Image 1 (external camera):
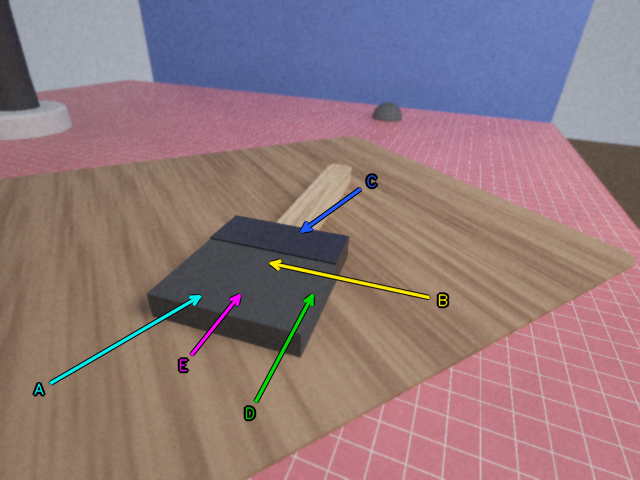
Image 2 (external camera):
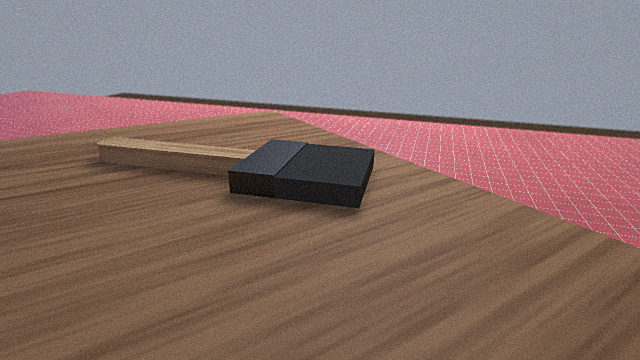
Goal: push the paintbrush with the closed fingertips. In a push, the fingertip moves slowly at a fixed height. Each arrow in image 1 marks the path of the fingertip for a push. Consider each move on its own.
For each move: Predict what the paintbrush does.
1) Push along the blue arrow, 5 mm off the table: It slides, and turns counterclockwise by about 10° (seen from above).
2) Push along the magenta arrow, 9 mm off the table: It slides along with almost no turn.
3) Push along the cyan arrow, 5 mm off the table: It slides along with almost no turn.
